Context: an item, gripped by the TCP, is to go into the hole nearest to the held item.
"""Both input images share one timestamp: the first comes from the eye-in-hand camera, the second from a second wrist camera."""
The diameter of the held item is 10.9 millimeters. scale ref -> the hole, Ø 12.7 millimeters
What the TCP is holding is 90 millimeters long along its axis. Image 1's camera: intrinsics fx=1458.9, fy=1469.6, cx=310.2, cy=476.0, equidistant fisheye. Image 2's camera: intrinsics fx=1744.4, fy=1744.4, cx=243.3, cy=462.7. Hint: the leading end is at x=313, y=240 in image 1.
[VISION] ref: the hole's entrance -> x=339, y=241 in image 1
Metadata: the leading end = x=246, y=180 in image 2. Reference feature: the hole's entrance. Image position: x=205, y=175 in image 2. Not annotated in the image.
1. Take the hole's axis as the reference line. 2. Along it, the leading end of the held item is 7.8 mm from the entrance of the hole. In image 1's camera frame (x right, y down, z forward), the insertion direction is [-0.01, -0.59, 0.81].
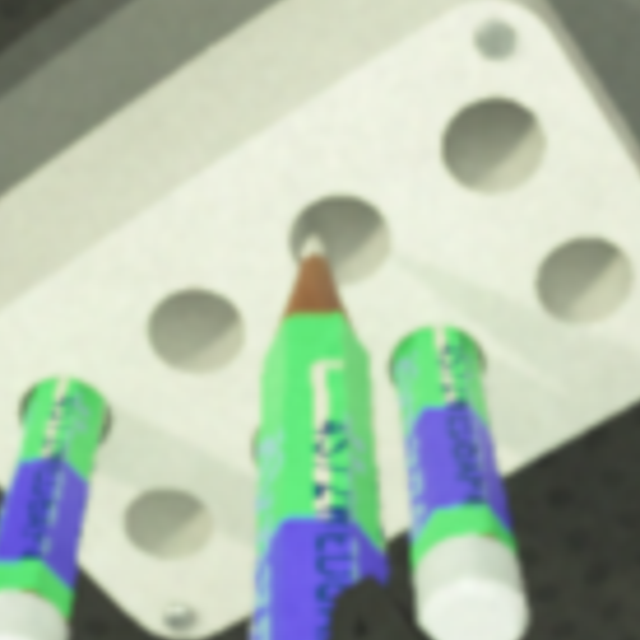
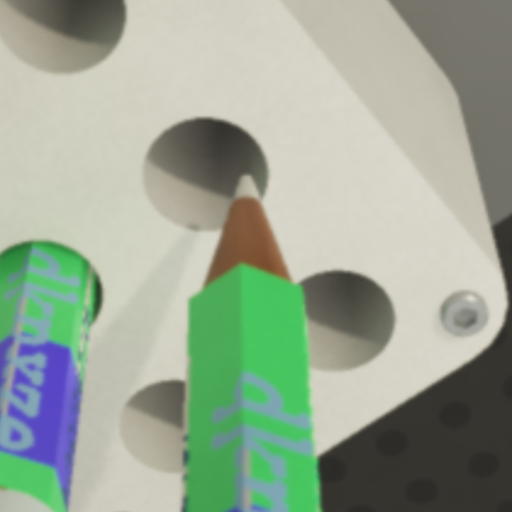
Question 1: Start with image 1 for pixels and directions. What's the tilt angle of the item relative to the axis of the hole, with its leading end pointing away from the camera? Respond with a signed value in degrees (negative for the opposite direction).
0
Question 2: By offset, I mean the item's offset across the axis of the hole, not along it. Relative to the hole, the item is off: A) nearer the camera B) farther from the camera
A
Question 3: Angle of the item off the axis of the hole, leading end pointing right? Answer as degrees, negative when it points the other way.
0
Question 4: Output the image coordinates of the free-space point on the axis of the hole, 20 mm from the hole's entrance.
x=344, y=325
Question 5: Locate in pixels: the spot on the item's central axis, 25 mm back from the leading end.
x=315, y=355
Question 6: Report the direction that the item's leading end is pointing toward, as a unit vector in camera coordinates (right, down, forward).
[-0.01, -0.59, 0.81]
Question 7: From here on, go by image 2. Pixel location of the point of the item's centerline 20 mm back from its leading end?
x=248, y=287
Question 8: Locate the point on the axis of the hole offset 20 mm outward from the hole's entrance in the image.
x=203, y=277
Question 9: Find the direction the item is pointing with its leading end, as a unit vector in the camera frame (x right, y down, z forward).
[-0.01, -0.59, 0.81]
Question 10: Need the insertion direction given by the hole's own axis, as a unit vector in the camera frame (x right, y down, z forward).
[-0.01, -0.59, 0.81]
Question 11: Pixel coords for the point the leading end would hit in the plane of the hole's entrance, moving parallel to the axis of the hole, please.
x=245, y=143
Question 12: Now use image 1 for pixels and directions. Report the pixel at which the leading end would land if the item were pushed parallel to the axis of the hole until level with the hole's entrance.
x=312, y=210
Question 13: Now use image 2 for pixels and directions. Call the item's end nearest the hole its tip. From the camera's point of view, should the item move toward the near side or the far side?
Toward the far side.
